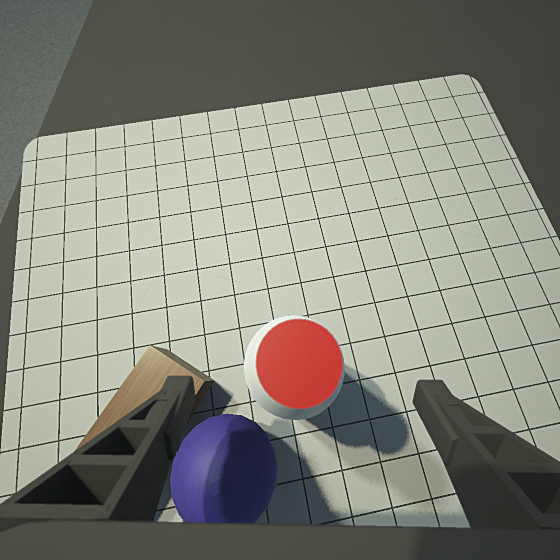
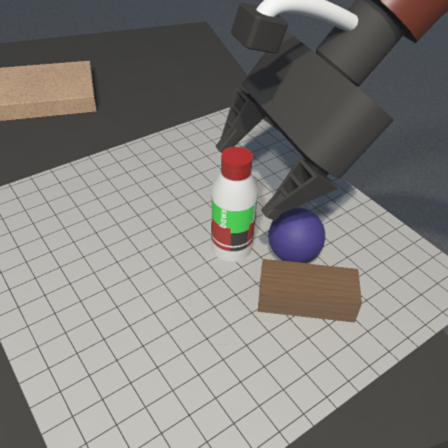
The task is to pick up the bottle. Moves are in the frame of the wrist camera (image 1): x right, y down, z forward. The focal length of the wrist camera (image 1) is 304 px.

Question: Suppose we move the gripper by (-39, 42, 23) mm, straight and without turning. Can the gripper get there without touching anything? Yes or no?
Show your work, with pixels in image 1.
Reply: Path of the gripper's tip: (304, 389) to (222, 456)
Height above the table: 82 mm to 47 mm
Nothing is in the way.
Answer: Yes
